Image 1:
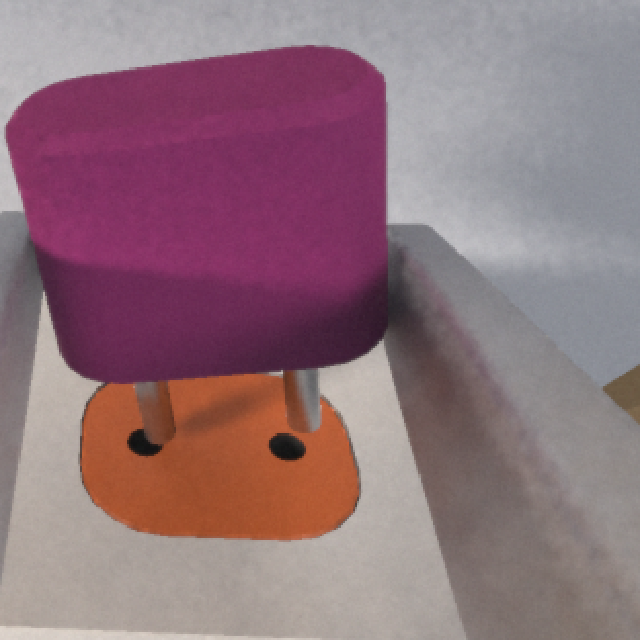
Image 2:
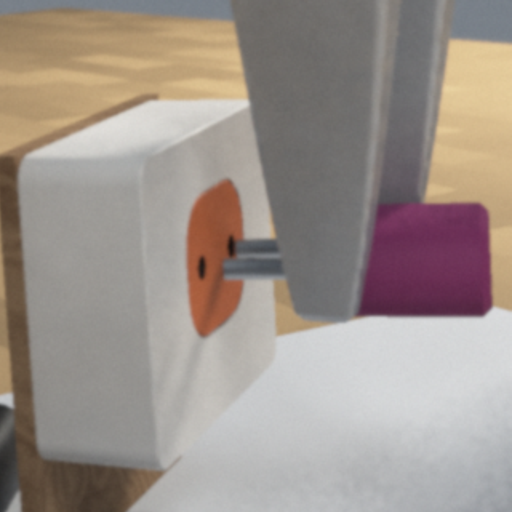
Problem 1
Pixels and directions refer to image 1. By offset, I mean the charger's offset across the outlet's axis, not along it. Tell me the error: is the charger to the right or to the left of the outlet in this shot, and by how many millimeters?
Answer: To the right, 2 millimeters

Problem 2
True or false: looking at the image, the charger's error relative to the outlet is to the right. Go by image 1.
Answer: True

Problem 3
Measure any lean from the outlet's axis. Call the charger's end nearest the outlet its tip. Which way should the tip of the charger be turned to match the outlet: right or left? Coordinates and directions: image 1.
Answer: Left

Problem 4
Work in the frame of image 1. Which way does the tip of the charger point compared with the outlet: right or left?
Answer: Right
